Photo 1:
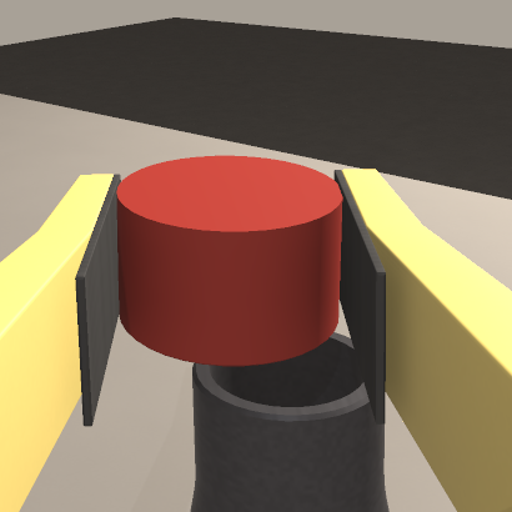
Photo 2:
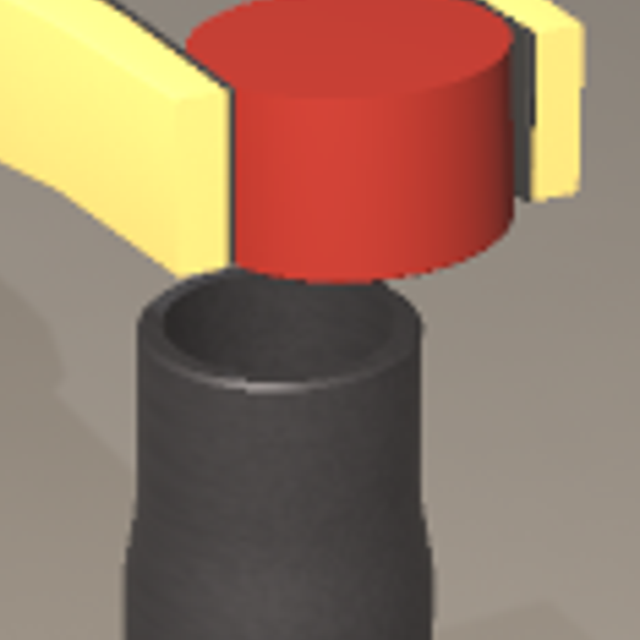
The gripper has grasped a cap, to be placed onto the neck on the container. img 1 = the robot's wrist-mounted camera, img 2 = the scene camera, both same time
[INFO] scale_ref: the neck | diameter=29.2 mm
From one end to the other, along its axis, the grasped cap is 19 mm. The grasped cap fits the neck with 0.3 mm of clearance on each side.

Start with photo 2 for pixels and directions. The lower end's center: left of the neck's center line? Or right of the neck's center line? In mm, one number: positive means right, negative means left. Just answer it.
+7.5
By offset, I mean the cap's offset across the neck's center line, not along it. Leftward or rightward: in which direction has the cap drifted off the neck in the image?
Rightward
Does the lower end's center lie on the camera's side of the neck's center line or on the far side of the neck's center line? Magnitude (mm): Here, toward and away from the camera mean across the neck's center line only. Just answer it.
4.7 mm to the far side
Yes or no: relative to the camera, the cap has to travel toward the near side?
Yes
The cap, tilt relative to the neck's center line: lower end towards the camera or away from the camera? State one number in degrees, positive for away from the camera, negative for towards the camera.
-1
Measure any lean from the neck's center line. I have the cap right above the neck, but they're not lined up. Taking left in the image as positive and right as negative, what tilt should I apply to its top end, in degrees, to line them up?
-2°
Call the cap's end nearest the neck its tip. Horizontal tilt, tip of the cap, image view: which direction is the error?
Right
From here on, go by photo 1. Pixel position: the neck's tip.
(287, 365)
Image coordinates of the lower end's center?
(228, 311)
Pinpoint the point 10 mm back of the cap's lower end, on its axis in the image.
(228, 248)
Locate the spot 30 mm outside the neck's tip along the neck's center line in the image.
(284, 176)
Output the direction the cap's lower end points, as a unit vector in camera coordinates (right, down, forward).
[0.00, 0.98, 0.20]
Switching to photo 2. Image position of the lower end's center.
(353, 218)
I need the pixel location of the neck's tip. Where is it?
(279, 321)
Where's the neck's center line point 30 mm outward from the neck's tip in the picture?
(281, 45)
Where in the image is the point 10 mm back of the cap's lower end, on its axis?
(351, 126)
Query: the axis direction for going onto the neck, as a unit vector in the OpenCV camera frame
[-0.02, 0.96, 0.28]
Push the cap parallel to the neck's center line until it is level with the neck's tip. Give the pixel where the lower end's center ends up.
(353, 301)
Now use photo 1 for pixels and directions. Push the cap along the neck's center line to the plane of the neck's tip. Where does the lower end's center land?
(229, 368)
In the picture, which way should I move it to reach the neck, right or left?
right
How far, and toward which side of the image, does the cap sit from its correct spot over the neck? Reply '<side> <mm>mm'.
left 8.8mm
